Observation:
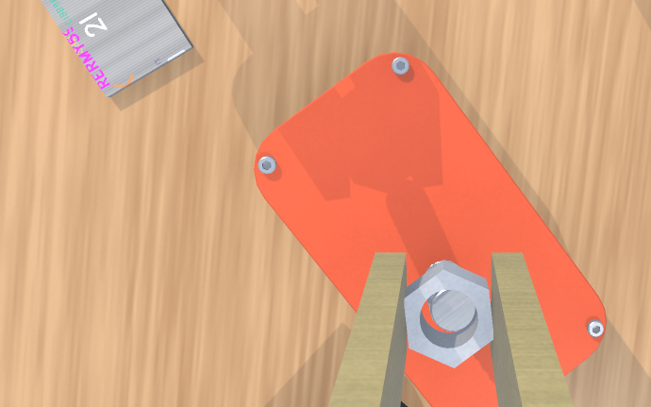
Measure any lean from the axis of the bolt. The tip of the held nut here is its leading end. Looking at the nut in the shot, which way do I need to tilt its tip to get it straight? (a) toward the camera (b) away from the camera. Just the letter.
a
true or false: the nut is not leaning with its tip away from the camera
false
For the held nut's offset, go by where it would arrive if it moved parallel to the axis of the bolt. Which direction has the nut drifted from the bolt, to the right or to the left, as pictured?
It has drifted to the left.
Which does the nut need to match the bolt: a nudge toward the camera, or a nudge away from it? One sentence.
It needs a nudge away from the camera.
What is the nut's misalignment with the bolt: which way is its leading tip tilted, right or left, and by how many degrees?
Right, 5 degrees
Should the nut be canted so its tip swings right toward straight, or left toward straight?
Left
